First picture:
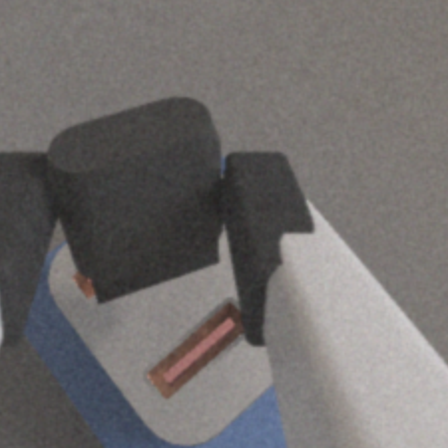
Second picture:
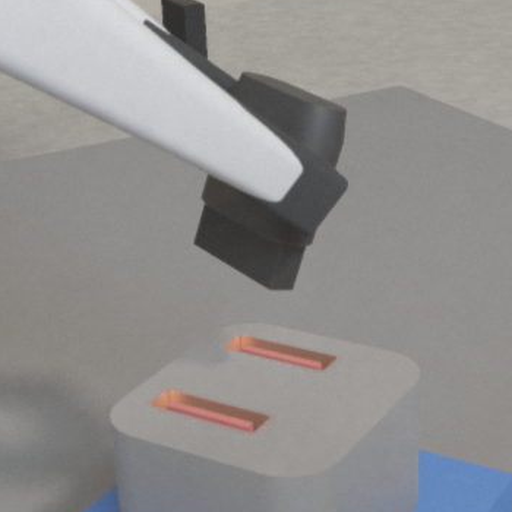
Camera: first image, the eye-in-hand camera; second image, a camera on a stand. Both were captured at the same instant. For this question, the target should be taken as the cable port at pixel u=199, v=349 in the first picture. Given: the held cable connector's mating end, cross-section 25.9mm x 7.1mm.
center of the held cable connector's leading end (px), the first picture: (154, 270)
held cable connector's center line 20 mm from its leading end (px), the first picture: (143, 207)
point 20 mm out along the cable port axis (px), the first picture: (196, 335)
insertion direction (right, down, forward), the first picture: [0.09, 0.42, 0.90]
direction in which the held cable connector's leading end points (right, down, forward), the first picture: [0.10, 0.71, 0.70]
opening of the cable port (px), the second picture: (208, 410)
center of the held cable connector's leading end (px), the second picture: (241, 266)
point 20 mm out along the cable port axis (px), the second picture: (203, 326)
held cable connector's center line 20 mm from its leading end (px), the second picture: (268, 177)
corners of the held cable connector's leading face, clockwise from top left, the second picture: (192, 243), (216, 244), (293, 290), (269, 290)
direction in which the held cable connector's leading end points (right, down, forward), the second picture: [-0.27, 0.91, 0.33]
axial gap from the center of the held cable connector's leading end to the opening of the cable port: 28 mm
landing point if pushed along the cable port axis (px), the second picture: (247, 384)
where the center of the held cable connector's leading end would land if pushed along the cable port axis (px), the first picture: (165, 300)
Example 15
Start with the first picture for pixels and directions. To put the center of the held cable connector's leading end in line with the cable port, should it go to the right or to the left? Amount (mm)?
8 mm right
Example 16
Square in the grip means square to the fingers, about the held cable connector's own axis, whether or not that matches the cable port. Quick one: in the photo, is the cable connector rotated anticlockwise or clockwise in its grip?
It's rotated anticlockwise in its grip.
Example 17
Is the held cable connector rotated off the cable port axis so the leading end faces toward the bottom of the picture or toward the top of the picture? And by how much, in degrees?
20° down
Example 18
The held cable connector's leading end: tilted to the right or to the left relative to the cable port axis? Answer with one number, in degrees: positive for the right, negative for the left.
1
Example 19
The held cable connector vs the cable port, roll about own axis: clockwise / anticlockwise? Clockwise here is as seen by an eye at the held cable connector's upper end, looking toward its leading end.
clockwise
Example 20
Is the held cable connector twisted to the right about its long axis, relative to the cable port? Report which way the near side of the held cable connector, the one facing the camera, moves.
no
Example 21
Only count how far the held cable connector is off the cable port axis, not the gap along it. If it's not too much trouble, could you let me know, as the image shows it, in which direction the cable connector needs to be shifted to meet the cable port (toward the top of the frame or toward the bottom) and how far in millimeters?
Toward the bottom of the frame, 12 mm
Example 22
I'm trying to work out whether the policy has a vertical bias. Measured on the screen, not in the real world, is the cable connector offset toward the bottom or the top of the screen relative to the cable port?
Top
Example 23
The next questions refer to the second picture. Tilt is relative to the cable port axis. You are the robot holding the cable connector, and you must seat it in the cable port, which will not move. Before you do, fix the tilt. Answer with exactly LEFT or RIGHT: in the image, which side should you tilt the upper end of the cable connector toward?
LEFT
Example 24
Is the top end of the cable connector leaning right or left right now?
Right
